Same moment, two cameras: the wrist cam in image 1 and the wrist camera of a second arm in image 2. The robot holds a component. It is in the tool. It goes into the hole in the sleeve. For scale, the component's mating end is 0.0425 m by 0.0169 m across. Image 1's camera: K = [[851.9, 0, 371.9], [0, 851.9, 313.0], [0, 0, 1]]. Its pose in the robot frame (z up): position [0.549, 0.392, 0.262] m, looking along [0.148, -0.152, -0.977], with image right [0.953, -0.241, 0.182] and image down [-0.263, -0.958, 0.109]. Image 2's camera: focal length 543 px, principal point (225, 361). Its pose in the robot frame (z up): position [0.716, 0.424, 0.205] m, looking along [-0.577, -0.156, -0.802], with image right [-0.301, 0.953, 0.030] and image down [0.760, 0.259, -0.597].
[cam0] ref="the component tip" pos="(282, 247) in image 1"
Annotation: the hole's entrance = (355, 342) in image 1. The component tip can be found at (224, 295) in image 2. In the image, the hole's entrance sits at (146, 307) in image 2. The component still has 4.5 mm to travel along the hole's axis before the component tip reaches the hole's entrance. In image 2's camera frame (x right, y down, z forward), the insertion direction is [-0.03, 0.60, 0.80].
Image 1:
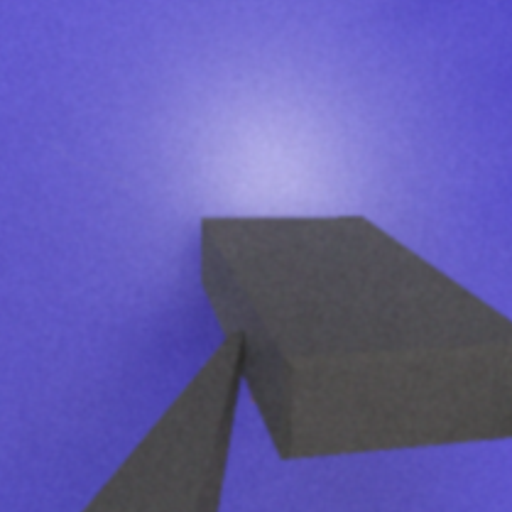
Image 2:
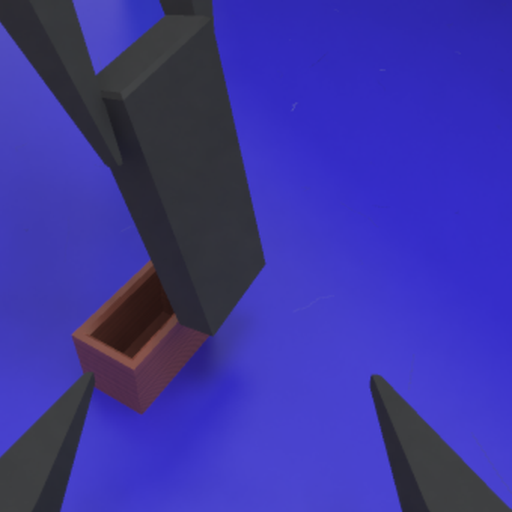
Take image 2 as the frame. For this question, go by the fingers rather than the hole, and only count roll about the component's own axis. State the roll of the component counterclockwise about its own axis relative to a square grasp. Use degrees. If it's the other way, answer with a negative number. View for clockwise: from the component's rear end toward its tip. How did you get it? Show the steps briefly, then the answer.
Across its tip, its midline runs from (198, 330) to (248, 263)
Square in the fingers, that would run from (201, 331) to (245, 263)
So it's rolled about 3° clockwise
Answer: -3
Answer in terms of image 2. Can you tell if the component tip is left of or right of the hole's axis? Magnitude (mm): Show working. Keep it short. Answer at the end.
Tip at (224, 295), hole at (146, 307)
Gap along the axis ≈ 4.5 mm
Pushed straight in, it lands at (224, 303)
Its miss has a component of 78.1 px right
Scale that way ≈ 2.36 px/mm
Offset = 78.1 / 2.36 = 33.1 mm
Answer: right, 33.1 mm
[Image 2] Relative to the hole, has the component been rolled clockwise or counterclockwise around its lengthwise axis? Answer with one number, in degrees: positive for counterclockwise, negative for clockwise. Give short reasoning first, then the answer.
Across its tip, its midline runs from (198, 330) to (248, 263)
Matched to the hole, that would run from (198, 330) to (248, 263)
So it's rolled about 0°
Answer: 0
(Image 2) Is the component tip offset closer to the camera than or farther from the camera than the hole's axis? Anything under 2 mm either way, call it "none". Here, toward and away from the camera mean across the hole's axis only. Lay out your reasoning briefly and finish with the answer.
Image 2: tip at (224, 295), hole at (146, 307)
Image 1: tip at (282, 247), hole at (355, 342)
Let g be the gap along the axis, d the offset away from image 2's camera, and s the offset to the right in image 2
s ≈ 33.1 mm
In image 2 it looks 1.1 mm out along the axis: 0.68 g + 0.73 d - 0.08 s = 1.1
In image 1 it looks -6.1 mm across the axis (down is positive): 0.98 d - 0.21 s = -6.1
Solving: g = 4.6 mm, d = 0.9 mm
Answer: none
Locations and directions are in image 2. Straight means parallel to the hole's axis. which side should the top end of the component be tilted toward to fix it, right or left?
right
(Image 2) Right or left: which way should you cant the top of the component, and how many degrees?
Right, 14 degrees
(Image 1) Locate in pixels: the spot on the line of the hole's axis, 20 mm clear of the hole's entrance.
(368, 354)
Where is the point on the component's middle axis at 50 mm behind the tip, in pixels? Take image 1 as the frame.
(332, 305)
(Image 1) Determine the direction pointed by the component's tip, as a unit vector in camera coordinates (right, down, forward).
[-0.31, -0.31, 0.90]
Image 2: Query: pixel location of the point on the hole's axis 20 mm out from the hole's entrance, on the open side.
(141, 272)
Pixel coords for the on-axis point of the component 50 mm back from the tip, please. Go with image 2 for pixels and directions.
(192, 198)
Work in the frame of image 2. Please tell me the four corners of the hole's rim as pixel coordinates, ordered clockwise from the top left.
(89, 332), (158, 264), (198, 284), (131, 355)
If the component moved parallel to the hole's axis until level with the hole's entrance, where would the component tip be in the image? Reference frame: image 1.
(280, 246)
